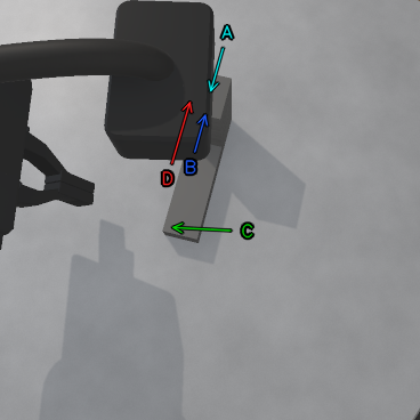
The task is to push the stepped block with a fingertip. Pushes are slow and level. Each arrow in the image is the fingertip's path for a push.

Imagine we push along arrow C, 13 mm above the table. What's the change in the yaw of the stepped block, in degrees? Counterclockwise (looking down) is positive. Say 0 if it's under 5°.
-23
